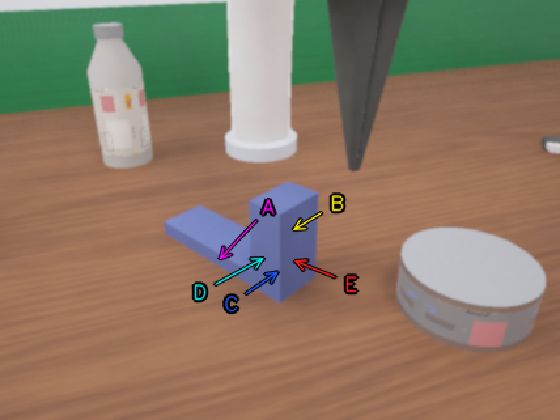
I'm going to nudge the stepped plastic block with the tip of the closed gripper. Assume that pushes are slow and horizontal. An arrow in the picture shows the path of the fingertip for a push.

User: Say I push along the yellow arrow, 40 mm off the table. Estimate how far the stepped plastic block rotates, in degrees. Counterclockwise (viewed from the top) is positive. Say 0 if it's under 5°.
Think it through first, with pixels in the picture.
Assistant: The push goes from [321, 213] to [294, 229].
In the picture, it goes mostly left.
The center of mass is at [256, 241]. Projected to the push's height, it's at [256, 222].
The push's line passes below the center of mass.
Pushing left, below the center of mass, turns it clockwise.
Answer: -13
